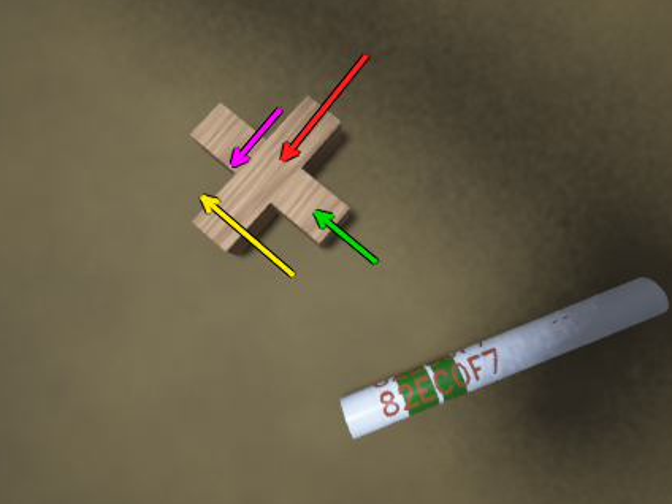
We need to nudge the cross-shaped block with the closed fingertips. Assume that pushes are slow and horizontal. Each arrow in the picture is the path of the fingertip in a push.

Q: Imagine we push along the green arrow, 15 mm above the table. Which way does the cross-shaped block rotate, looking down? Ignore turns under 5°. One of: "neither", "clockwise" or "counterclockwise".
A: neither
